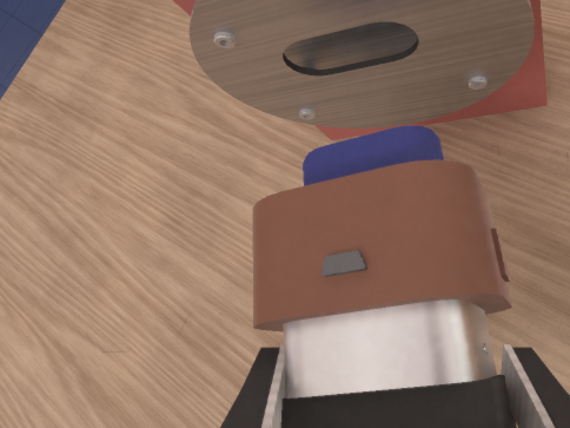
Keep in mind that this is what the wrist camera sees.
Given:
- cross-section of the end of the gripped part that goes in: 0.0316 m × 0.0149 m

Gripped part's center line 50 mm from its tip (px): (399, 400)
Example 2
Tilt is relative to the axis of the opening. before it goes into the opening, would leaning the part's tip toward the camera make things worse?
no
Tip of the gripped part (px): (369, 149)
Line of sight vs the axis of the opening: 56.9 deg
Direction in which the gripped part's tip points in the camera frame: [-0.09, -0.90, 0.42]
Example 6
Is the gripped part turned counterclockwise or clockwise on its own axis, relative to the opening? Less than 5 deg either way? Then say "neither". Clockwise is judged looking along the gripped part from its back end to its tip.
neither
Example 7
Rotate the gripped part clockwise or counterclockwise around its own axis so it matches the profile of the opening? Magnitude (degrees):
Counterclockwise, 0.5 deg
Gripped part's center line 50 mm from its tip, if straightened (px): (373, 400)
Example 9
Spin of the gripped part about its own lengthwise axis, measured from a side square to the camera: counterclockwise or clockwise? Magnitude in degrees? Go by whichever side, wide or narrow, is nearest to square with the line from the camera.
Counterclockwise, 16.8 deg
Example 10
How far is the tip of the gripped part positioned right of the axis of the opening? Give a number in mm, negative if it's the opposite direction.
4.5
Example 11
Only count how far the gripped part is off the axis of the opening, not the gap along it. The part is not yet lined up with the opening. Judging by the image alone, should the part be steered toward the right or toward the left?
Toward the left
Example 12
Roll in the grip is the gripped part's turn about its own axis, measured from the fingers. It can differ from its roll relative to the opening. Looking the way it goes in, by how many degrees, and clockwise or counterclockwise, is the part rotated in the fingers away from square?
It's rotated 21.6° counterclockwise away from square.
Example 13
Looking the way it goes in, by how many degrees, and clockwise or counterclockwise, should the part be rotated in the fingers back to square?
It should be rotated 21.6° clockwise back to square.
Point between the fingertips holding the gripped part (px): (395, 364)
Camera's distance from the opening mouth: 11.7 cm
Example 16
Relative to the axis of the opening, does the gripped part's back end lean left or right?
Right
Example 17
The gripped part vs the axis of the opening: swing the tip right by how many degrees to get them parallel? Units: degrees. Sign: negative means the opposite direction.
5.3
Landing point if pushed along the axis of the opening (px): (367, 58)
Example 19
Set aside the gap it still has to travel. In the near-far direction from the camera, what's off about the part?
It's too far from the camera.
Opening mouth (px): (349, 51)
